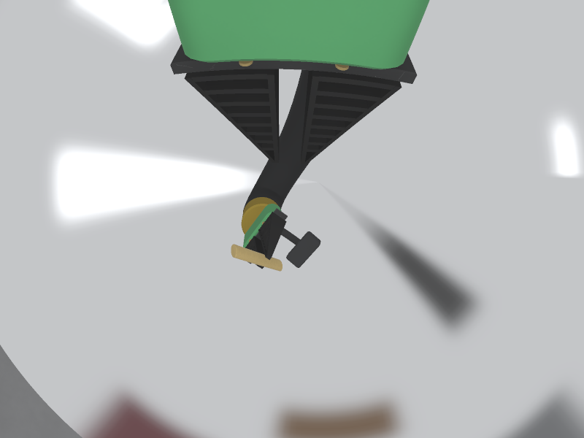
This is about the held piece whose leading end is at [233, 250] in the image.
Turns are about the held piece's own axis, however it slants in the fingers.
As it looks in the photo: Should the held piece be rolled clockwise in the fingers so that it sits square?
No

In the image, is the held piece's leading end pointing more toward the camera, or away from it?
Toward
